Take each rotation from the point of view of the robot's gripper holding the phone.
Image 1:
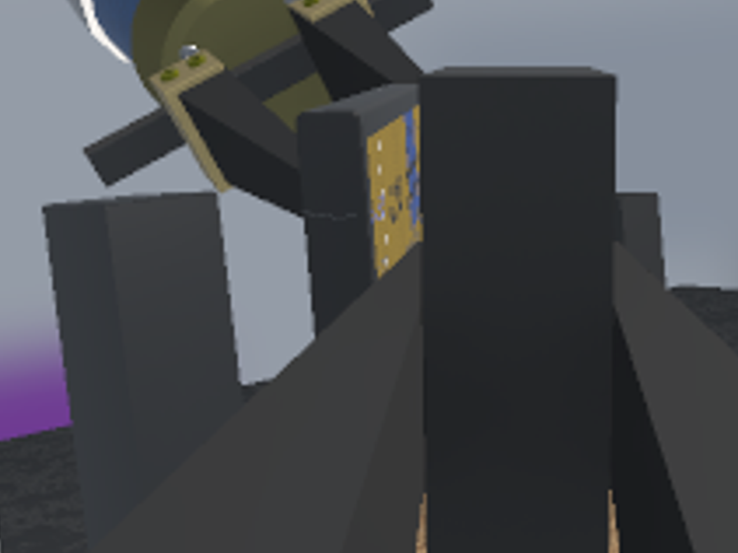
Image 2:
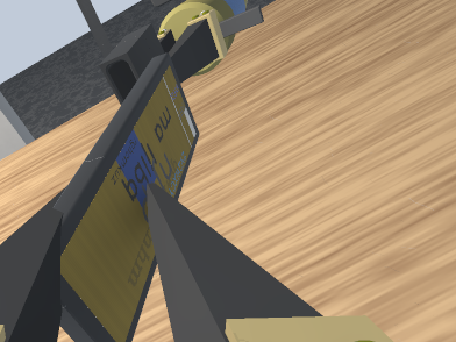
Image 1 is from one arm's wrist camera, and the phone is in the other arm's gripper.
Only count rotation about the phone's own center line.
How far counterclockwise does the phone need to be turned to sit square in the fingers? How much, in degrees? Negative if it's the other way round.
-26.6

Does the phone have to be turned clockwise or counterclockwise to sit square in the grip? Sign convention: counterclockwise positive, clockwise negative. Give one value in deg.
-26.6
